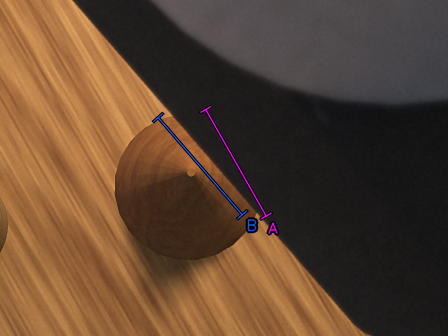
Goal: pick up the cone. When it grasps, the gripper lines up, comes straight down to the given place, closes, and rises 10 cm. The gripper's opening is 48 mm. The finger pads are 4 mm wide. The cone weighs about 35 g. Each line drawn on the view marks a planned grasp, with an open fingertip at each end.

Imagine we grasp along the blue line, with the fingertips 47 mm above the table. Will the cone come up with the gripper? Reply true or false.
false
